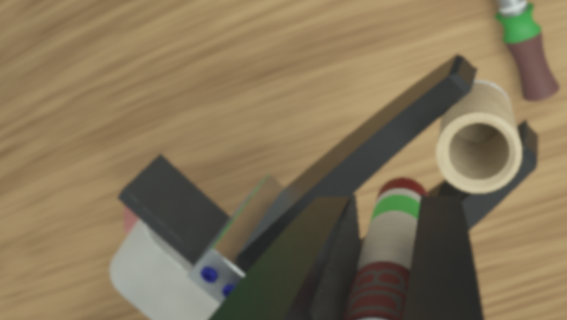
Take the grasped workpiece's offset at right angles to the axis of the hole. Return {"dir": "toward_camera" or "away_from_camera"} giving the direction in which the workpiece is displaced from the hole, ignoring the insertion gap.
{"dir": "away_from_camera"}

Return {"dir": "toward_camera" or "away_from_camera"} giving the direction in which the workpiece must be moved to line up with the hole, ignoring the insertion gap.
{"dir": "toward_camera"}

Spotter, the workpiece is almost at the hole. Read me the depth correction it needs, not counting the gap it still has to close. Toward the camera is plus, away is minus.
+7.9 mm

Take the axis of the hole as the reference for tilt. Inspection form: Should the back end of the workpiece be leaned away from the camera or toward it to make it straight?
The back end should be leaned 2° toward the camera.

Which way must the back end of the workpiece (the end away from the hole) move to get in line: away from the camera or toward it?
Toward it

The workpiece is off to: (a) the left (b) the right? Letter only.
a

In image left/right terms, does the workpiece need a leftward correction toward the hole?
No
